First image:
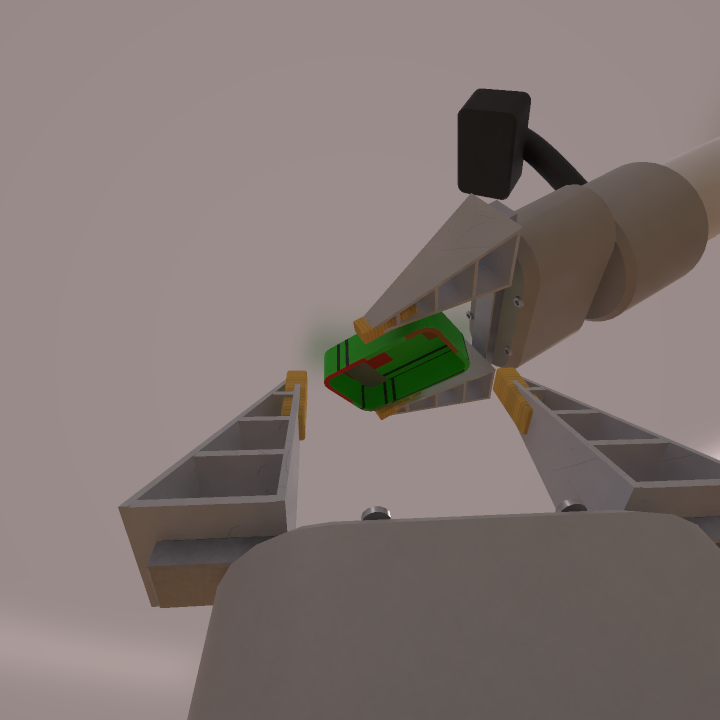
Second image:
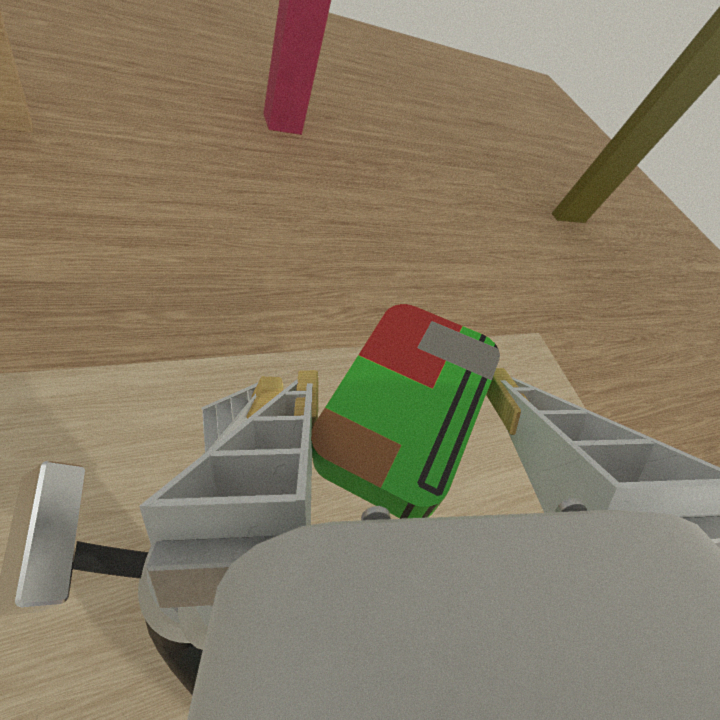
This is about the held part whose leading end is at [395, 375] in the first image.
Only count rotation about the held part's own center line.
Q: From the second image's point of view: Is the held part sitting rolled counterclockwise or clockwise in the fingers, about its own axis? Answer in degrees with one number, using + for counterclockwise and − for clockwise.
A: -30
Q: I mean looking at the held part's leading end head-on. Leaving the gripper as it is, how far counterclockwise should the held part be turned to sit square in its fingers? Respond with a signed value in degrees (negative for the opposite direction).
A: -30
